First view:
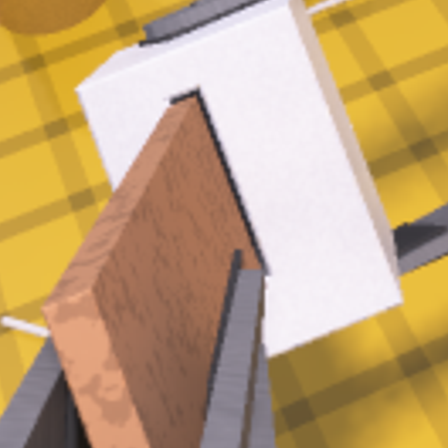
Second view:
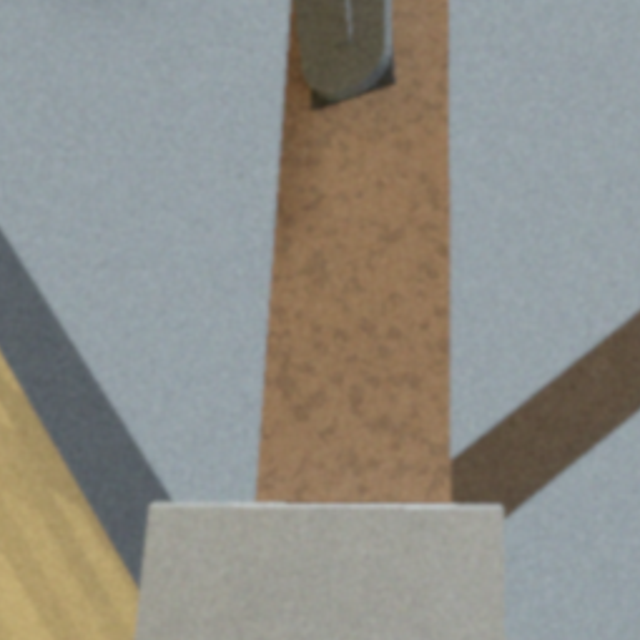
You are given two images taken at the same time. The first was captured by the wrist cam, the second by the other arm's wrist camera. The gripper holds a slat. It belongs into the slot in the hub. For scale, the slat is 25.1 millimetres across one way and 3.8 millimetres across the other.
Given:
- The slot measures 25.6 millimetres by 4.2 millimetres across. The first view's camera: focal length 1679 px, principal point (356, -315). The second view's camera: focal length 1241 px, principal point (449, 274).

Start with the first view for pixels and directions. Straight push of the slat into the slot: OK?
Yes. It's lined up and straight, so guide it straight in.
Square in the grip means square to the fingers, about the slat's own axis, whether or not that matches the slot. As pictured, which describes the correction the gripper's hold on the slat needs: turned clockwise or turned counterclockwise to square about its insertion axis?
It needs to be turned clockwise.
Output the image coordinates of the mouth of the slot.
(219, 187)
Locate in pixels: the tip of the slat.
(216, 194)
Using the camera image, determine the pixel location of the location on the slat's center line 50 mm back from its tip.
(183, 298)
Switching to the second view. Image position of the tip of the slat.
(353, 507)
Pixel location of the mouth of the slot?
(352, 539)
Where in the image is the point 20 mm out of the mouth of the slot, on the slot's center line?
(358, 394)
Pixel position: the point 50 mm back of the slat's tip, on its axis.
(364, 176)
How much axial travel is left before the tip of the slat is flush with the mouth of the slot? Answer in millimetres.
4 mm
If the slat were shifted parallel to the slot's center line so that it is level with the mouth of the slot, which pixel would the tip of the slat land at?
(352, 539)
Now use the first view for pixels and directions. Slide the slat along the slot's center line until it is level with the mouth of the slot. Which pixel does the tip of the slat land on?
(219, 188)
